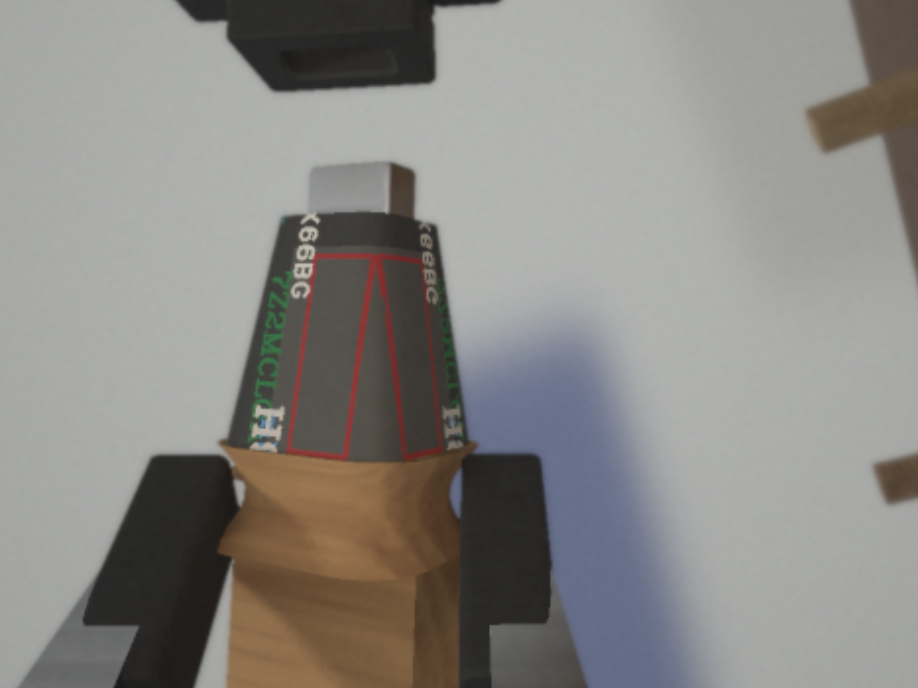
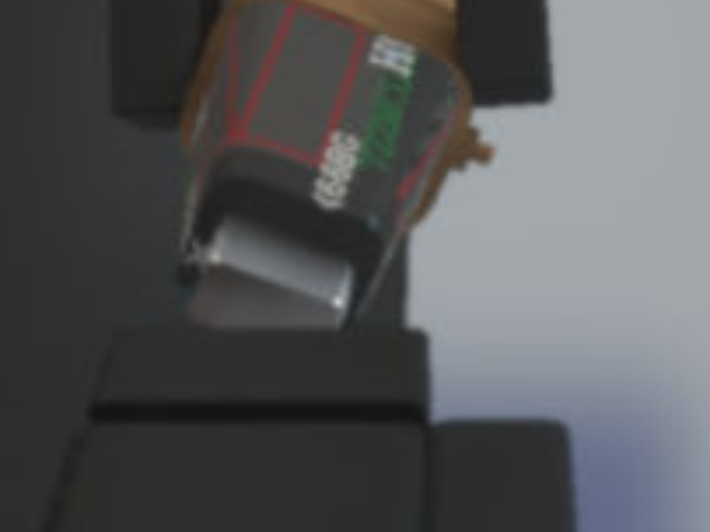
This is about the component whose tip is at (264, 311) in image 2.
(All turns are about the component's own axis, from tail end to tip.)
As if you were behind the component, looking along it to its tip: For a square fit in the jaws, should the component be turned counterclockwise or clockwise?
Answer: Clockwise
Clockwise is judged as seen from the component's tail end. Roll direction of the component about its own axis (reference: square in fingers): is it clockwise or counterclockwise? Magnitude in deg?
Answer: Counterclockwise, 27°
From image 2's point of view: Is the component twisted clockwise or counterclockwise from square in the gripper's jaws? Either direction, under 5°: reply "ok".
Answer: Clockwise
